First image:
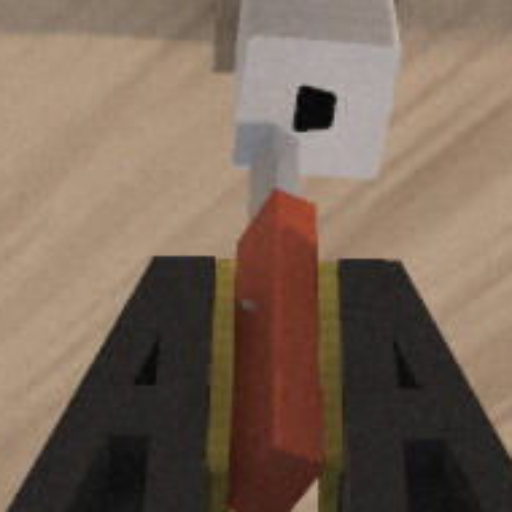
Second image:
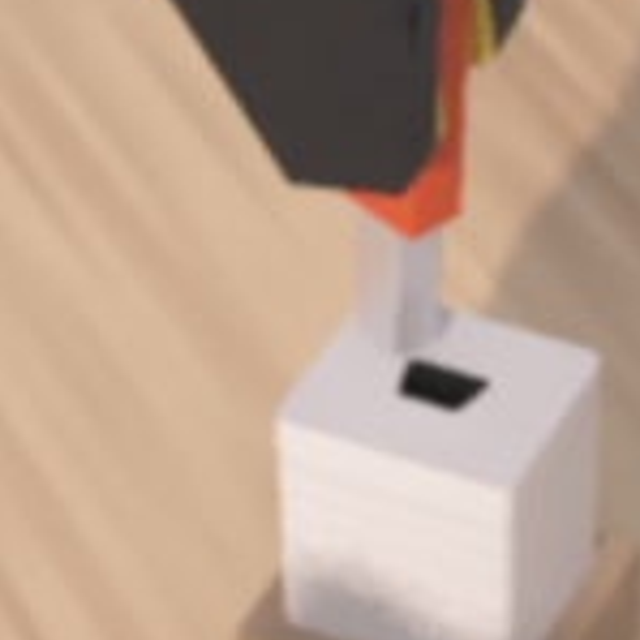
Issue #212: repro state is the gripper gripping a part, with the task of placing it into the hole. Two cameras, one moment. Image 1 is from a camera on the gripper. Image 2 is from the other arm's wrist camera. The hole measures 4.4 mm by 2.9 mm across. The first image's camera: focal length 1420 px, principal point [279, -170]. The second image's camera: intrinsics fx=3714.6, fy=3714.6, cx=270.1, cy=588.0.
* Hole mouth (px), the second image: [439, 386]
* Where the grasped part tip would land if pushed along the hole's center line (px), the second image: [393, 336]

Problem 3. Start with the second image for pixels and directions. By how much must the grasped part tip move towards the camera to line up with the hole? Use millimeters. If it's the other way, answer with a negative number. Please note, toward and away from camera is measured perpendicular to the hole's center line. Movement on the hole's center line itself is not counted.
3.8

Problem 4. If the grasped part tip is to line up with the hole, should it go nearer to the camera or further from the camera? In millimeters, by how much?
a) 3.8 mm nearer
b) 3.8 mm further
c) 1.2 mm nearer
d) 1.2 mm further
a
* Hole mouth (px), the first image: [314, 109]

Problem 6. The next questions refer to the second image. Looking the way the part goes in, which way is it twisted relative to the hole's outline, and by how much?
Clockwise, 21.8°

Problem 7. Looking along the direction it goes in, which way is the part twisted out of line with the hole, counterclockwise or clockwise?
It's twisted 21.8° clockwise out of line.
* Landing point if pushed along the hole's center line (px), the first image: [276, 145]
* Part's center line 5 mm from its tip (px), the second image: [395, 251]
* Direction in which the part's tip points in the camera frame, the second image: [0.00, 0.72, 0.69]
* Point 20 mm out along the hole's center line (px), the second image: [436, 38]
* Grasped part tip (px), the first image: [276, 147]
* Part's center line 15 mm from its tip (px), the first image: [276, 300]
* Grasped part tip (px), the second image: [393, 332]

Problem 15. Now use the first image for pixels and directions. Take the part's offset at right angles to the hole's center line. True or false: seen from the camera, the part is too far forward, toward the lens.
False

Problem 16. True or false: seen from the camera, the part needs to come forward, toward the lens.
True
